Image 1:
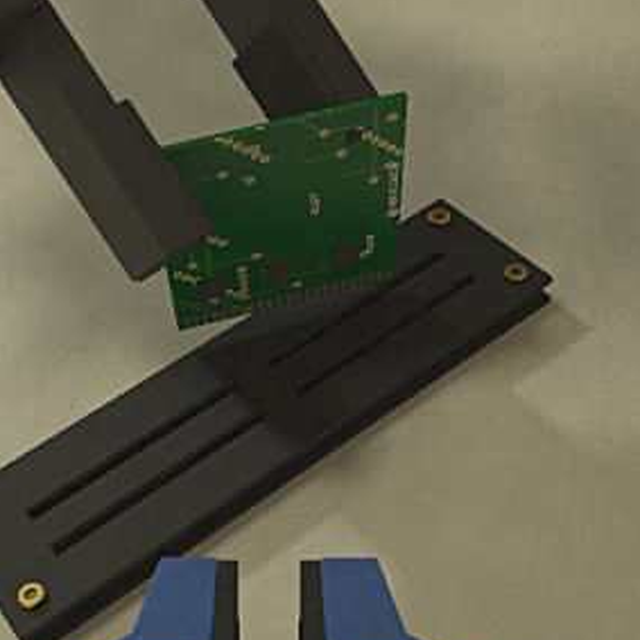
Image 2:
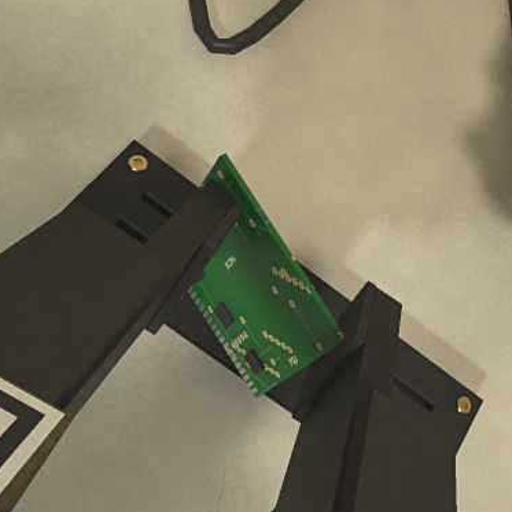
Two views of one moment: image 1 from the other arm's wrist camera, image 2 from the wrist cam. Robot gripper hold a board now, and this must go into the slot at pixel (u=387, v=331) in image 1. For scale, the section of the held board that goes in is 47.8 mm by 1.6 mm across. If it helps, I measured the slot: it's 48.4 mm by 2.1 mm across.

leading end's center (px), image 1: (287, 301)
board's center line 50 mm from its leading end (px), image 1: (277, 138)
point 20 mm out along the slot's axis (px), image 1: (383, 263)
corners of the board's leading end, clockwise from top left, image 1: (179, 325), (391, 272), (393, 278), (180, 331)
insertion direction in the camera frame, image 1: [0.11, 0.71, 0.70]
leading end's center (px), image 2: (210, 321)
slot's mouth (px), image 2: (214, 247)
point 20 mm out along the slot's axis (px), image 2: (227, 225)
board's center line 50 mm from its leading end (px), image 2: (276, 253)
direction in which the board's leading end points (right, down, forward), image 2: [-0.52, 0.41, 0.75]
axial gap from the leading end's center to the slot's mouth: 3 mm
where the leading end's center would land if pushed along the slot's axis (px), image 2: (208, 324)
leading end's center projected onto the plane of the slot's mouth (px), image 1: (289, 311)
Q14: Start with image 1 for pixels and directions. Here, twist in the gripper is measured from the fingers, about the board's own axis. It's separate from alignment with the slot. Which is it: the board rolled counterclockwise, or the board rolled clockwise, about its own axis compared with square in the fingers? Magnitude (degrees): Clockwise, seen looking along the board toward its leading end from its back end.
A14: clockwise, 25.7°
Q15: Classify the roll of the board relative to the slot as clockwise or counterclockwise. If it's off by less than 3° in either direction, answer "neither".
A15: clockwise
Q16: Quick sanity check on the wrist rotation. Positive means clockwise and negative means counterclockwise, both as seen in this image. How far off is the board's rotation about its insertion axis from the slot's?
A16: 22.0°
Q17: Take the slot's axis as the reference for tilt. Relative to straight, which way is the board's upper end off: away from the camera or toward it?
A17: Its upper end is off toward the camera.
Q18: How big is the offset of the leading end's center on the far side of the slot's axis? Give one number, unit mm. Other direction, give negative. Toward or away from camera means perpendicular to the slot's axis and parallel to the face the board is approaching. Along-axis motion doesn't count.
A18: 8
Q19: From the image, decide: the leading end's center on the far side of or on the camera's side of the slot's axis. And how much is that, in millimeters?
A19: far side, 8 mm
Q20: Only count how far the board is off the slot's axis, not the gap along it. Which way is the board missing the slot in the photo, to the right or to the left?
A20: It's missing it to the left.
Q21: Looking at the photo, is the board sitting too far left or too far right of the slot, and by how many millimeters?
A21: Too far left, 20 mm
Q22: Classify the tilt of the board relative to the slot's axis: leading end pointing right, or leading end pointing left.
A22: left
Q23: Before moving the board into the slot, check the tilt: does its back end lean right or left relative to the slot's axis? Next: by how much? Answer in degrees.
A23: right, 3.3°
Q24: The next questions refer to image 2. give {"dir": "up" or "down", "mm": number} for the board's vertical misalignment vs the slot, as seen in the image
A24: {"dir": "down", "mm": 22}
